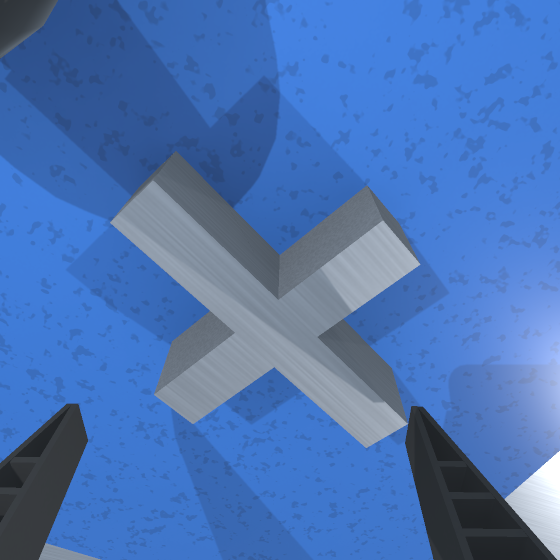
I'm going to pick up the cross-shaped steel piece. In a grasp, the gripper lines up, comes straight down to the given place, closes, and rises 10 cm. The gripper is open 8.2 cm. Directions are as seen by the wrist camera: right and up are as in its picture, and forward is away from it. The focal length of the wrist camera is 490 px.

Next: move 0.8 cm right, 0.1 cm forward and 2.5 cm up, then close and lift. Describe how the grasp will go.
It's held firmly, and lifts cleanly.

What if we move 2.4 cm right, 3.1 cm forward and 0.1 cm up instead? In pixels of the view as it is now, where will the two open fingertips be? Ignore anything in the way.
(196, 390) and (457, 392)

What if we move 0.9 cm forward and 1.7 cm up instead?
(96, 351) and (399, 353)
